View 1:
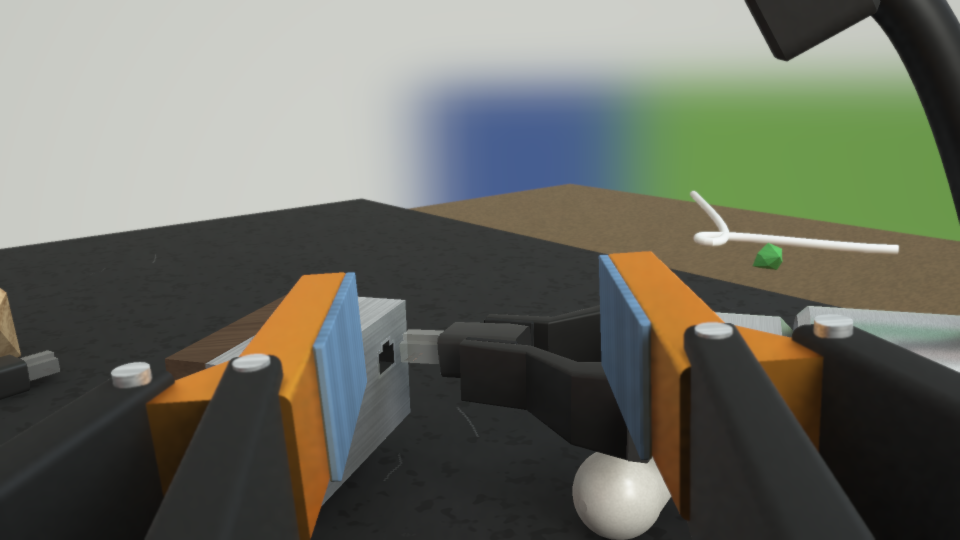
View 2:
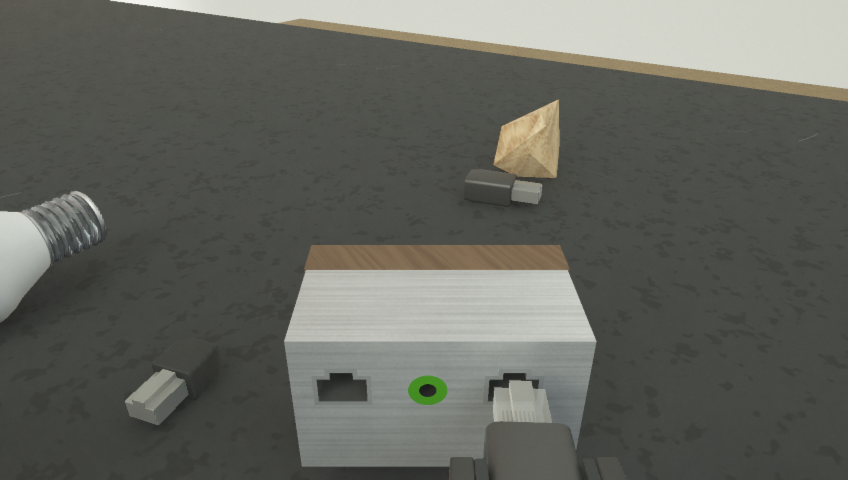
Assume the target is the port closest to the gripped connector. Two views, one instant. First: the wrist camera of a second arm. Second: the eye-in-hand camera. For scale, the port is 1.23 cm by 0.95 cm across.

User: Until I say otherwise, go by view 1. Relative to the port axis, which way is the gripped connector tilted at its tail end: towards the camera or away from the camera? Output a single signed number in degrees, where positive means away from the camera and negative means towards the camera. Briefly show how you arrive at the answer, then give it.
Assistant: If it were straight, the gripped connector would be seen about 68° from end-on
It's seen about 65° from end-on
Its tail end leans 68 - 65 = 3° towards the camera, so its tip points away from the camera
Answer: -3
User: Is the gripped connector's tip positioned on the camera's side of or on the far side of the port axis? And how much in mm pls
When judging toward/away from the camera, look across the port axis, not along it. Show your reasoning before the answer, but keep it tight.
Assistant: View 1: tip at (407, 347), port at (386, 358)
View 2: tip at (518, 398), port at (513, 390)
Let g be the gap along the axis, d the offset away from view 1's camera, and s the offset downward in view 1
s ≈ -4.5 mm
In view 1 it looks 6.4 mm out along the axis: 0.92 g + 0.39 d = 6.4
In view 2 it looks 0.9 mm across the axis (right is positive): 0.83 d - 0.56 s = 0.9
Solving: g = 7.8 mm, d = -2.0 mm
Answer: camera's side, 2.0 mm
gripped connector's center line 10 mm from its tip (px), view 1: (434, 348)
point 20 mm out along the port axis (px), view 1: (441, 363)
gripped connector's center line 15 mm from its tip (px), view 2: (525, 446)
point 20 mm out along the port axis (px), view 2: (525, 455)
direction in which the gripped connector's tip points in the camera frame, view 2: [0.05, -0.44, 0.90]
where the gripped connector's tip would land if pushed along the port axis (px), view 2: (513, 375)
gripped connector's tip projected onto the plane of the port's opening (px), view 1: (385, 345)
